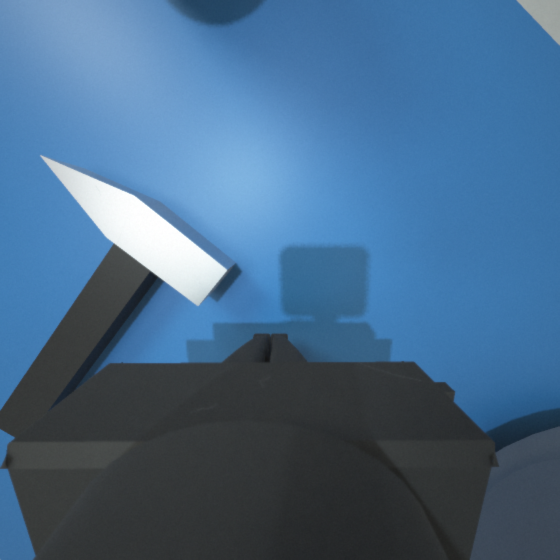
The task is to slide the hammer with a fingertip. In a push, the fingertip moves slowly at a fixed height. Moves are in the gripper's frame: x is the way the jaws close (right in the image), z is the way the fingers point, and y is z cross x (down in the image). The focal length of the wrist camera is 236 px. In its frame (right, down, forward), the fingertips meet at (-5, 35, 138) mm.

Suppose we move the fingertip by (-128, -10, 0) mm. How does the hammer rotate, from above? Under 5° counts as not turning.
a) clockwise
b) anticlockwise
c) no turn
a

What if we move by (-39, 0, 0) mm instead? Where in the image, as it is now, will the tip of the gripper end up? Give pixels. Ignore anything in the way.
(203, 340)
